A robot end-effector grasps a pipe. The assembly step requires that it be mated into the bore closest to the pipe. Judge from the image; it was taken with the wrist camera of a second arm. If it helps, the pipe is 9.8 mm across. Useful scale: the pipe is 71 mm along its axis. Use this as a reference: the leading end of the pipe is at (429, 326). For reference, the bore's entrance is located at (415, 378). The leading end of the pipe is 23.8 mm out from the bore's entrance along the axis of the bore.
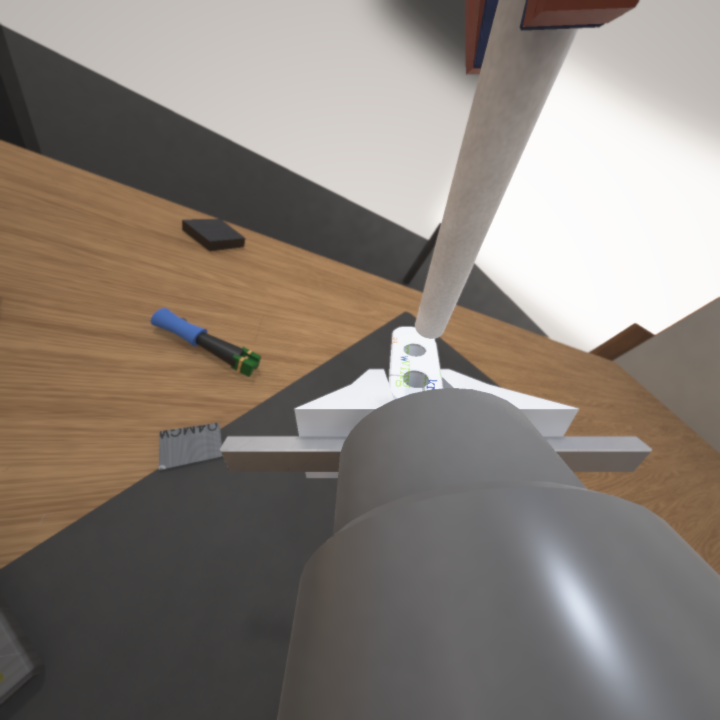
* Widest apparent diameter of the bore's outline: 26 px
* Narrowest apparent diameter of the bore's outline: 17 px
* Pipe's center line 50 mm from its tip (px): (494, 139)
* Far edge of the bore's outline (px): (417, 370)
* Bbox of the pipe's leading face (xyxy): [414, 315, 444, 338]
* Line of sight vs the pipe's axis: 38.6°
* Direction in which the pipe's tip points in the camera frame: [0.04, 0.48, 0.87]
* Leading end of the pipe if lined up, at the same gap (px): (424, 327)
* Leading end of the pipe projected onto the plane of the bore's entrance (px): (420, 378)
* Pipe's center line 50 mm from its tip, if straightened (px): (466, 122)
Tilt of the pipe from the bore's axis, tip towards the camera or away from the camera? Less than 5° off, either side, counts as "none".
Away
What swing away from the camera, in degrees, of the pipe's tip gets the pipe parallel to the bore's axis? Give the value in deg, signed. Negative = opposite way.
-21.3
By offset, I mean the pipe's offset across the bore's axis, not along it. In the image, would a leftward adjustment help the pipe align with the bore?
Yes
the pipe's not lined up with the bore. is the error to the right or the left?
to the right
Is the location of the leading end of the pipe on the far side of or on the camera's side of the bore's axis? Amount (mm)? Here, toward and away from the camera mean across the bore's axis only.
Far side, 0.5 mm
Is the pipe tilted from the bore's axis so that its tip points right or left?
Left
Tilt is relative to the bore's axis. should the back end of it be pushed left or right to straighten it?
left
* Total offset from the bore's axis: 1.8 mm
